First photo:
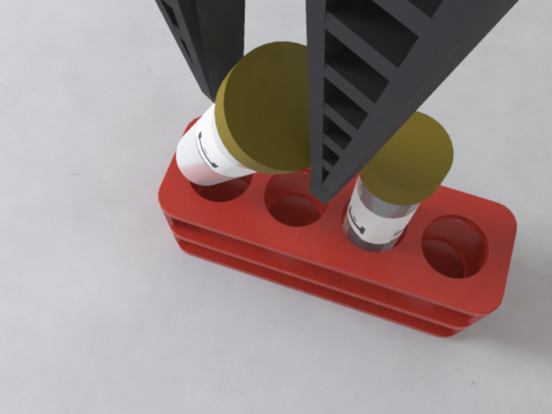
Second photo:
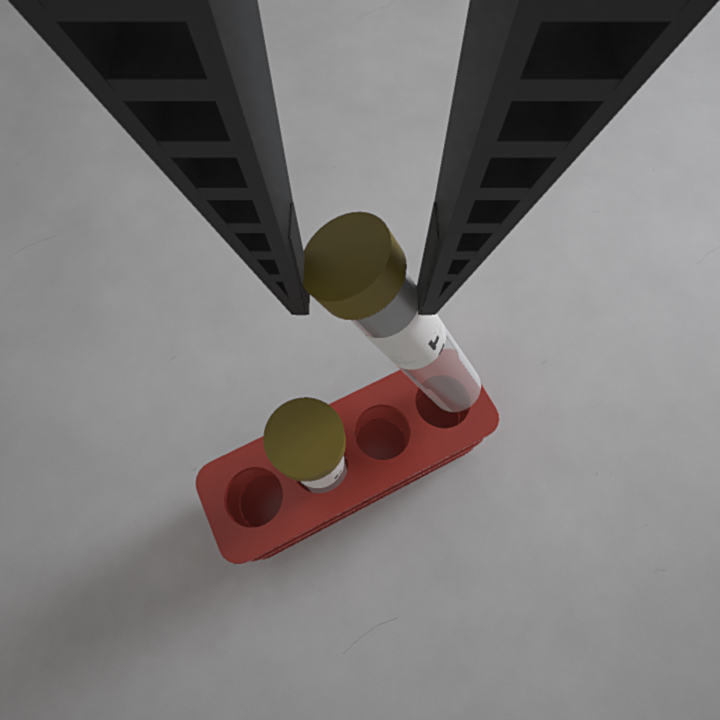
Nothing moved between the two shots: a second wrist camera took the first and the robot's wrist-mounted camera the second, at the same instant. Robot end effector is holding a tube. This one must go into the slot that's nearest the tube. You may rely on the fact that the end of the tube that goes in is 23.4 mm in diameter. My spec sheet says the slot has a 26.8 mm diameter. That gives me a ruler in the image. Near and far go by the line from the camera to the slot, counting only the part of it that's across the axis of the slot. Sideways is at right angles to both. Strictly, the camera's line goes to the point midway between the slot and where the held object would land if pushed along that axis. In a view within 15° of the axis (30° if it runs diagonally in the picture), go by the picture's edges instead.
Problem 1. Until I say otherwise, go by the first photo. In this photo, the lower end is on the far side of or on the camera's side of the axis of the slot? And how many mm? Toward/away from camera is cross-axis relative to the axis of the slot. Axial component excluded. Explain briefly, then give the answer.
The first photo: lower end at x=205, y=156, slot at x=220, y=172
The second photo: lower end at x=456, y=388, slot at x=442, y=401
Let g be the gap along the axis, d the offset away from the first photo's camera, and s the offset to the right in the first photo
s ≈ -4.8 mm
In the first photo it looks 7.2 mm out along the axis: 0.42 g + 0.91 d + 0.02 s = 7.2
In the second photo it looks 2.3 mm across the axis (right is positive): 1.0 d - 0.02 s = 2.3
Solving: g = 12.6 mm, d = 2.2 mm
Final answer: 2.2 mm to the far side
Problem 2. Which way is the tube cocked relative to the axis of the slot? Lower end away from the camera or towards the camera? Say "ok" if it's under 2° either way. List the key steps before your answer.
Lower end at x=205, y=156
50 mm back along its center line: x=229, y=141
If it were straight, that would be at x=190, y=87
The difference has a component of 52.8 px towards the camera
At about 2.74 px/mm, that's 52.8 / 2.74 = 19.3 mm
Its upper end leans asin(19.3 / 50) = 23° that way, so its lower end points away from the camera
Final answer: away
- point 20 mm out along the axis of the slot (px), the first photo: x=216, y=150
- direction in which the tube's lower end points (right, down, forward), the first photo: [-0.27, 0.01, 0.96]
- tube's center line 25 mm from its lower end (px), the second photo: x=440, y=369
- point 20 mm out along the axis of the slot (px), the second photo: x=449, y=389
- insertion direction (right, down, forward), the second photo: [0.00, 0.34, 0.94]
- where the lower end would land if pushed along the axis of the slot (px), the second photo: x=451, y=395
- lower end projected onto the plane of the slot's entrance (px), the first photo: x=208, y=169
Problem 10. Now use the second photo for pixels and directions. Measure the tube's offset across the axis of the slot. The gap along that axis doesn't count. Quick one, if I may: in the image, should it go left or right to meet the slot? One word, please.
left
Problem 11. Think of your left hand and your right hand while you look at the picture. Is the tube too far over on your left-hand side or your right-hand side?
It's too far over on the right-hand side.
